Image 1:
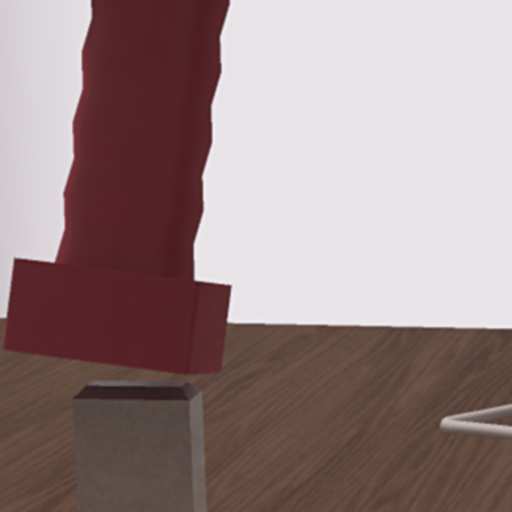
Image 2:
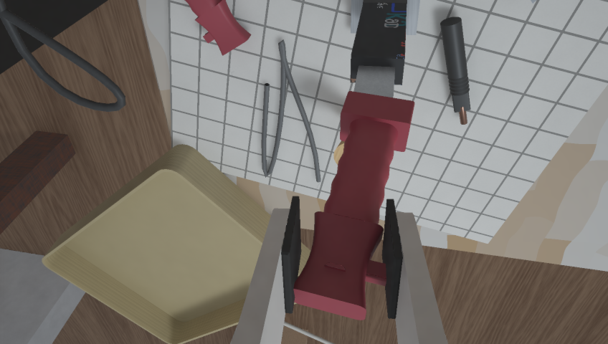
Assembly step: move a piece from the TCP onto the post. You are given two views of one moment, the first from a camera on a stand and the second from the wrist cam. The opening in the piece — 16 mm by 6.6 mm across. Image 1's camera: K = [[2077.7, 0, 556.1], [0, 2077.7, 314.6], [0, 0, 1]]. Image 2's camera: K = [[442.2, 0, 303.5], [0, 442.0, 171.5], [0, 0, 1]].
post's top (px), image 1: (136, 383)
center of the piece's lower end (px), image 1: (113, 362)
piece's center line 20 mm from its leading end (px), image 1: (133, 206)
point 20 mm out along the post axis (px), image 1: (129, 228)
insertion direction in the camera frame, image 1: [0.01, 0.98, 0.18]
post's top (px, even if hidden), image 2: (372, 106)
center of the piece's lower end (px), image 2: (379, 110)
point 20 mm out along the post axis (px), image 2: (368, 137)
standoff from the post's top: 2.8 mm
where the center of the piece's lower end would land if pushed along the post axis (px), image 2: (379, 106)
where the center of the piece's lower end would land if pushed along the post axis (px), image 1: (114, 383)

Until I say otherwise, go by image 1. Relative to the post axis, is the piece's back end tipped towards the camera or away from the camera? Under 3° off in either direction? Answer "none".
away

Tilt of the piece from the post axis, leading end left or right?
left

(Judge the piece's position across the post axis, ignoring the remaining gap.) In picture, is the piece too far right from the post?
No

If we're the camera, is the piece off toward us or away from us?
away from us

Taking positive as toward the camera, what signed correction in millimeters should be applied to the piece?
+0.7 mm

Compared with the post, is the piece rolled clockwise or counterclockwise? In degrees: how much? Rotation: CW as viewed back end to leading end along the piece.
2.7° clockwise

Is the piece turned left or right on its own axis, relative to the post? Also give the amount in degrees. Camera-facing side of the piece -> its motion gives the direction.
2.7° left

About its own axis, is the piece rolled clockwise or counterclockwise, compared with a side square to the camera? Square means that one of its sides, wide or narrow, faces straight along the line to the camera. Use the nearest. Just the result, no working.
clockwise
